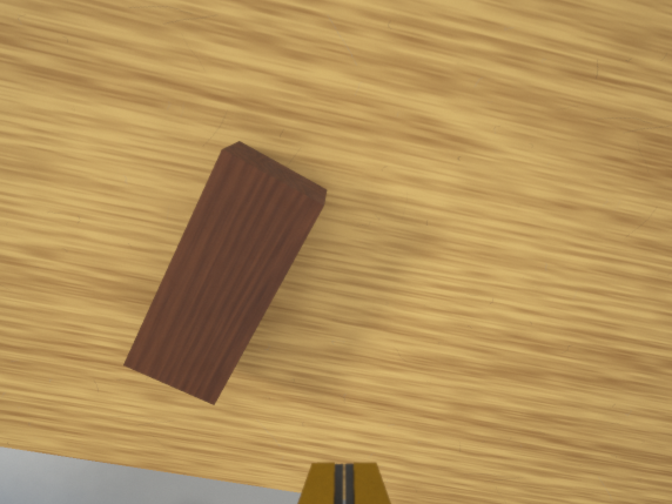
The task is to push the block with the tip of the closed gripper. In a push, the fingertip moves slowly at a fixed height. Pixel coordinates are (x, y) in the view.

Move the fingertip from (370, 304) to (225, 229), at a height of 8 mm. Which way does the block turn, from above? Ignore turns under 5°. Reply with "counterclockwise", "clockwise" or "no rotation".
counterclockwise
